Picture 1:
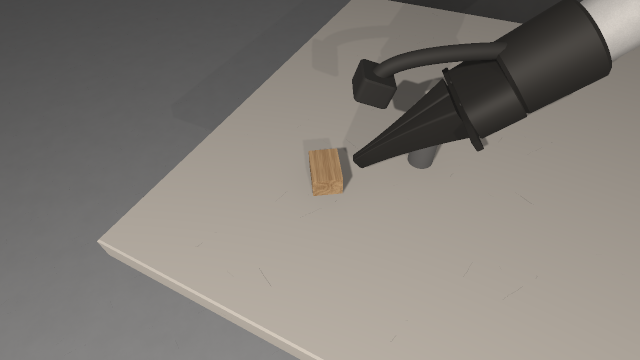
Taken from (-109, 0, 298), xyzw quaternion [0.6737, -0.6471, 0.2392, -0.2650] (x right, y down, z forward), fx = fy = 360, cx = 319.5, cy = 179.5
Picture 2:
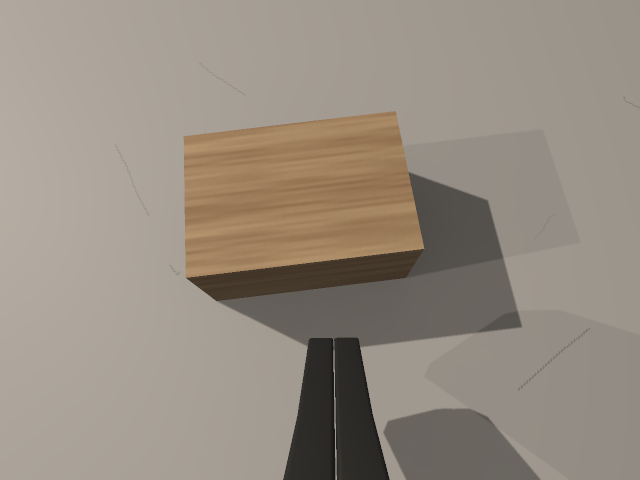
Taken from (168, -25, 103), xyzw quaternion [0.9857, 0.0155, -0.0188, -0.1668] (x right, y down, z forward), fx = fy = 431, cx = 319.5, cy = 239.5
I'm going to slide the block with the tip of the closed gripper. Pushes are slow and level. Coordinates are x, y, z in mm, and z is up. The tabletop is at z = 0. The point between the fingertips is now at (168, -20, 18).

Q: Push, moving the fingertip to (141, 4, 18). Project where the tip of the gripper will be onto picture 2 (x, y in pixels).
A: (208, 237)

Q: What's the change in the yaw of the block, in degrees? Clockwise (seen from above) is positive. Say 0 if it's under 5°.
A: 27
